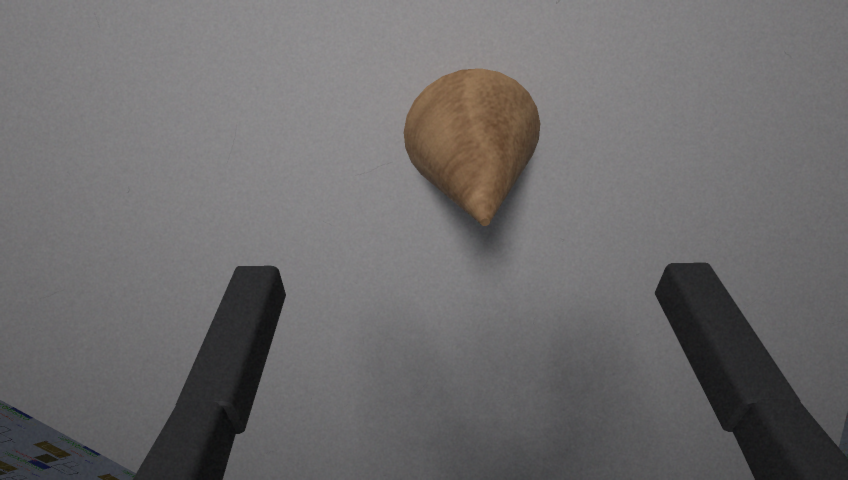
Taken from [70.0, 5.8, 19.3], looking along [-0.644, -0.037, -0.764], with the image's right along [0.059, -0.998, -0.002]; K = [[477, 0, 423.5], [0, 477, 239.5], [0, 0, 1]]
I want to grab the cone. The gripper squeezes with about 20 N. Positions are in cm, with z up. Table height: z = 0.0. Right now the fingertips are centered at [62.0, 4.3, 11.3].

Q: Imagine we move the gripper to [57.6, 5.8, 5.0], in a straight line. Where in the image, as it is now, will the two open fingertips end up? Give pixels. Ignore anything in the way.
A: [295, 247] and [520, 245]

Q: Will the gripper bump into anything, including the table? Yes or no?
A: No

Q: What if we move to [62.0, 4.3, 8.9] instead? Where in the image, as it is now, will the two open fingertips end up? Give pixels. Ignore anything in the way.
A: [303, 218] and [625, 215]
